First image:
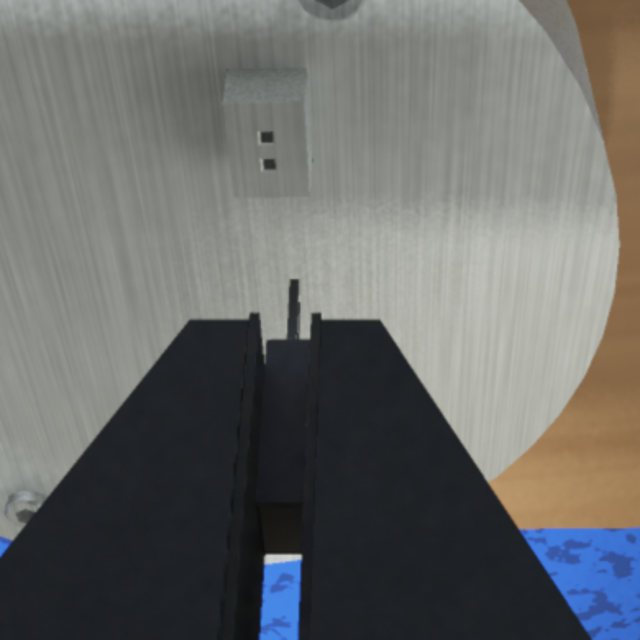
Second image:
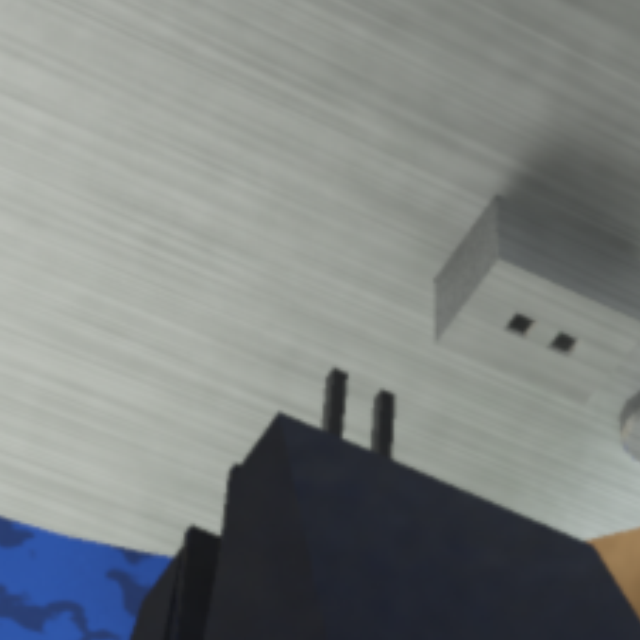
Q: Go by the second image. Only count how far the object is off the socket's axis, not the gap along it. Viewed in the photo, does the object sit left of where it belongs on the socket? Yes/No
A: Yes
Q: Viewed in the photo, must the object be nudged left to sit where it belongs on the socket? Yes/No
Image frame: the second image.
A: No
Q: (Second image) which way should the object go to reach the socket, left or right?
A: right
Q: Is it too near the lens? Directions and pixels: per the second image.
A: Yes
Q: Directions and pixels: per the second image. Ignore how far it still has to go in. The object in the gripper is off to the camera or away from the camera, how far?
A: To the camera, 3.0 mm.
